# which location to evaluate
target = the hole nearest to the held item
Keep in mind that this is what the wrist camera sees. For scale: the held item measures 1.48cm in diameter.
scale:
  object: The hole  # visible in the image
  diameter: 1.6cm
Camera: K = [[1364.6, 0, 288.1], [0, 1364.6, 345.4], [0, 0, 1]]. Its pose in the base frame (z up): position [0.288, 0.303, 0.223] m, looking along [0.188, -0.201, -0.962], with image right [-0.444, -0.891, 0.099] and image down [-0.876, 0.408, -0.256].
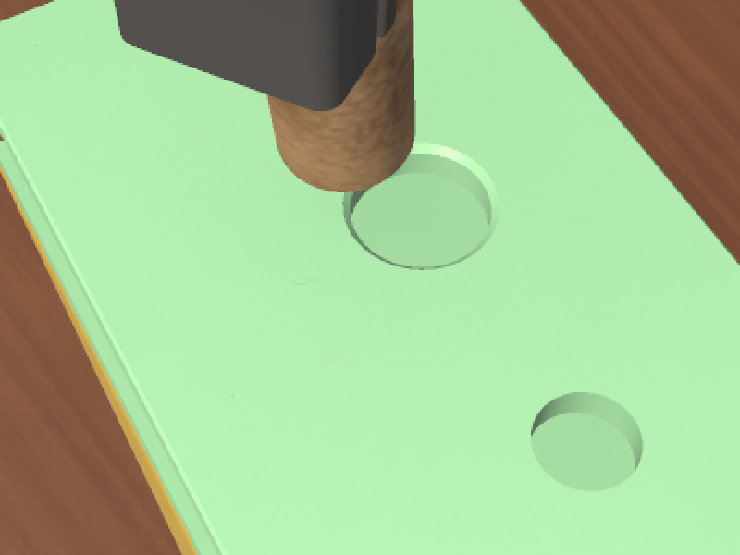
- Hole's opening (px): [420, 204]
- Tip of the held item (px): [345, 130]
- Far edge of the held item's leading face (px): [347, 71]
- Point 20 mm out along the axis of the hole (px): [429, 84]
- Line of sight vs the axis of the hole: 37°
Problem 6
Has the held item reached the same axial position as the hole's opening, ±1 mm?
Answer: No
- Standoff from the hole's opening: 11.5 mm
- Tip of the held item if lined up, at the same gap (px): [425, 139]
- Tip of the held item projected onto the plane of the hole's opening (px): [345, 196]
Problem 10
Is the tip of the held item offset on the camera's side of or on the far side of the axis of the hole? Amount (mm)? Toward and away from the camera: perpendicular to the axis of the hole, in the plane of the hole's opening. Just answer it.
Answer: Far side, 0.9 mm
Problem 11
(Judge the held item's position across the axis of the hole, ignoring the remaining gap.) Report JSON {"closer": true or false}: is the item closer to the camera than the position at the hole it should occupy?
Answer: {"closer": false}
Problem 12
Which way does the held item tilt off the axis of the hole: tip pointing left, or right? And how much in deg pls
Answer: Right, 3°
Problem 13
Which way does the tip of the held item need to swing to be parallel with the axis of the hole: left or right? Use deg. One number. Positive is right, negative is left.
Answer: -3
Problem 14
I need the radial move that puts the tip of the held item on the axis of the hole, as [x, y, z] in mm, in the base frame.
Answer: [-4.8, -6.9, 1.5]
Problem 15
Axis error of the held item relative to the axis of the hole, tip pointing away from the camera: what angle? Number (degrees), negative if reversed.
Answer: 8
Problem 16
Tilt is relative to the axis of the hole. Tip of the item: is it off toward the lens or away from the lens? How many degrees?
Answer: Away from the lens, 8°
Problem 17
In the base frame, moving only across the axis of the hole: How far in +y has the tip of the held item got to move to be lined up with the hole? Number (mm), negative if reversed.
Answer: -6.9
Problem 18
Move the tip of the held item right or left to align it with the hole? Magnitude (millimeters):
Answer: Right, 8.5 mm
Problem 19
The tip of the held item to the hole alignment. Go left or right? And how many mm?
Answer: Right, 8.5 mm
